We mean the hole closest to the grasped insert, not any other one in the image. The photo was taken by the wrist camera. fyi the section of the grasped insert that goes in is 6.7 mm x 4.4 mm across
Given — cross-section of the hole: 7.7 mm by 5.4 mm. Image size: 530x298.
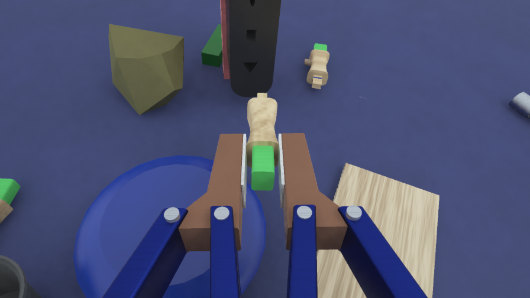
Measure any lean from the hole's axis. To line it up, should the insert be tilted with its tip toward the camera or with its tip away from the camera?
Tilt it 7.0° with its tip toward the camera.
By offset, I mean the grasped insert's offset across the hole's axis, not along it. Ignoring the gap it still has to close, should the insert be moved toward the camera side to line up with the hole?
Yes
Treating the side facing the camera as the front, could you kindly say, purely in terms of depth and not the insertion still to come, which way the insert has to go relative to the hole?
Toward the front
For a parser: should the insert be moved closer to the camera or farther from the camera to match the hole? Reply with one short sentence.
It should be moved closer to the camera.
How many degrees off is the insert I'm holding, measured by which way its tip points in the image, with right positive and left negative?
6.1°
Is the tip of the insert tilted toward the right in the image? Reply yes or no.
yes
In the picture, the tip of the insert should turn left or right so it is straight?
left
